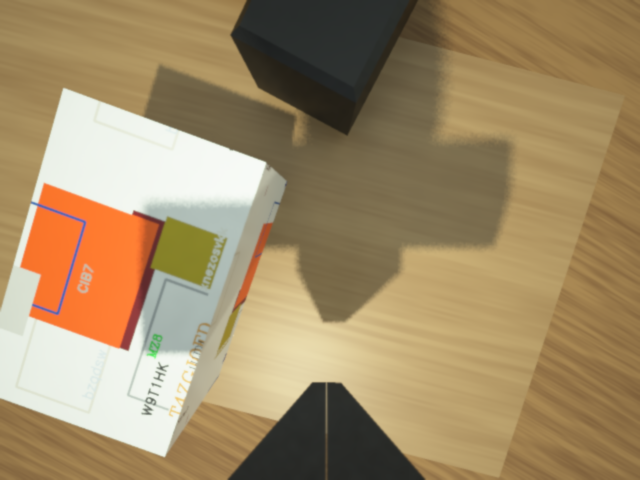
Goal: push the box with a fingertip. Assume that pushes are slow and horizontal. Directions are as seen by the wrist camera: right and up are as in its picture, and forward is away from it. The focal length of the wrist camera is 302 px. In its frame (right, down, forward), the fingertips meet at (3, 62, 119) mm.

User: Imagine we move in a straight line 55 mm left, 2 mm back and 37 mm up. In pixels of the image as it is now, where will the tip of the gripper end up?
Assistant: (184, 304)

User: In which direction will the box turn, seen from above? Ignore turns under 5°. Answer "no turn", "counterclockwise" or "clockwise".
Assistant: no turn

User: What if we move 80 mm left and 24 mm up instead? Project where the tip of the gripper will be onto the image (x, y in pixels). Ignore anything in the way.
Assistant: (123, 334)
